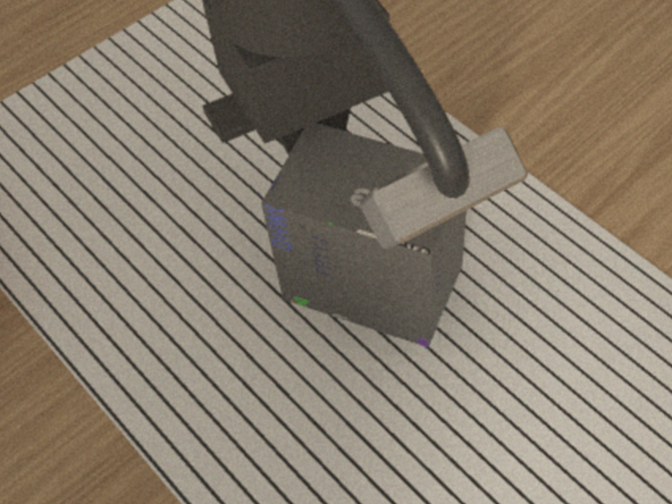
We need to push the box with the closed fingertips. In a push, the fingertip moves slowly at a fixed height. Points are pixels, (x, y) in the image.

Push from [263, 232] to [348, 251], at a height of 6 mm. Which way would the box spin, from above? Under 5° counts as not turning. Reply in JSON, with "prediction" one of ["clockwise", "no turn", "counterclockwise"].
{"prediction": "clockwise"}
